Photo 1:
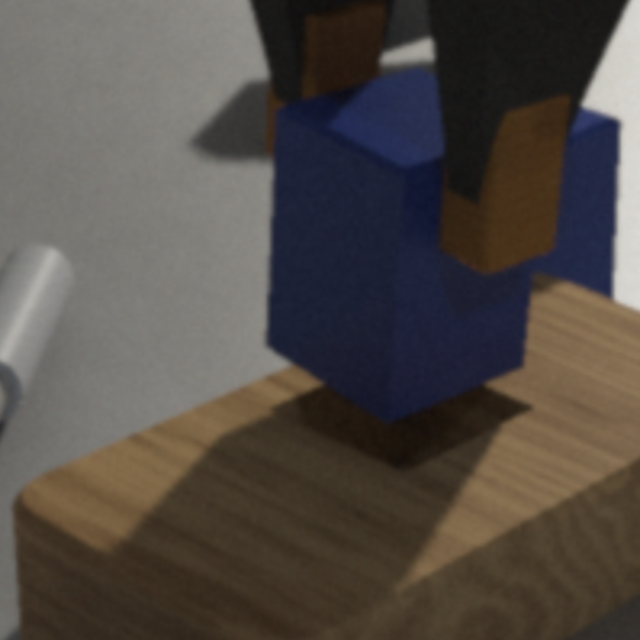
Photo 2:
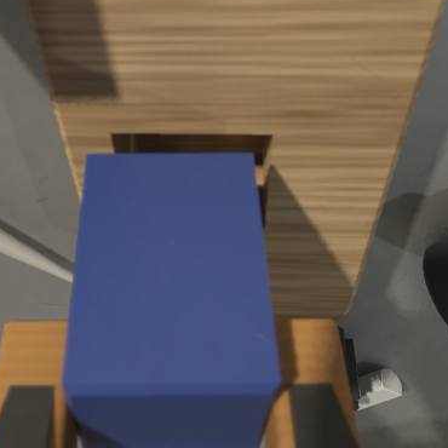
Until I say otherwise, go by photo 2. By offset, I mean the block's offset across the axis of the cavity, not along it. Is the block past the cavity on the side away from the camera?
No

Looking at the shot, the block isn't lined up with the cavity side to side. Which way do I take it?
Right

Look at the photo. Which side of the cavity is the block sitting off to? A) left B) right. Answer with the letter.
A

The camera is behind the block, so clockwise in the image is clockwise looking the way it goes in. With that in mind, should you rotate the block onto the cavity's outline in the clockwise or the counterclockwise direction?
Rotate it in the counterclockwise direction.

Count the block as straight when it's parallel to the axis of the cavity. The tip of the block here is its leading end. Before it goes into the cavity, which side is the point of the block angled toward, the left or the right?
It's angled toward the left.
